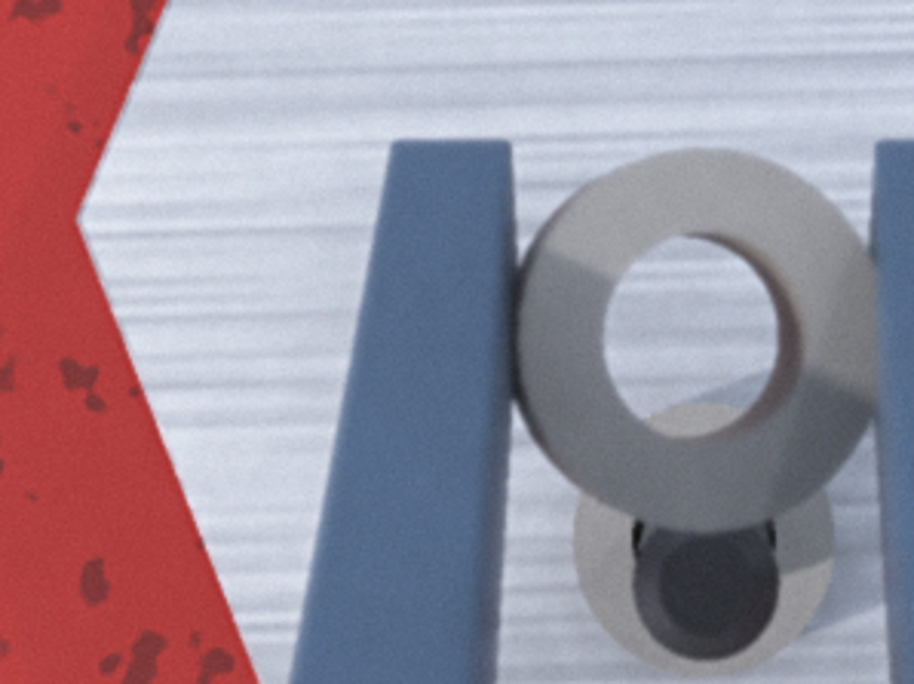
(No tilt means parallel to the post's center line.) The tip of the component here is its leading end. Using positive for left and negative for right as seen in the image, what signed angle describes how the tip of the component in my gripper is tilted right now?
9°

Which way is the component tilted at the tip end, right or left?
Left

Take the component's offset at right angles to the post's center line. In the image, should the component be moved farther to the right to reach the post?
Yes

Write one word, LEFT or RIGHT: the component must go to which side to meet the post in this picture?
RIGHT

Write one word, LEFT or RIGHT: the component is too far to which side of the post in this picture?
LEFT

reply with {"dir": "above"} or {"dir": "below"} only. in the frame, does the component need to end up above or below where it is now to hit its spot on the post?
{"dir": "below"}

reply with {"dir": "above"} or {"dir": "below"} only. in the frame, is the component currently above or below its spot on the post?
{"dir": "above"}
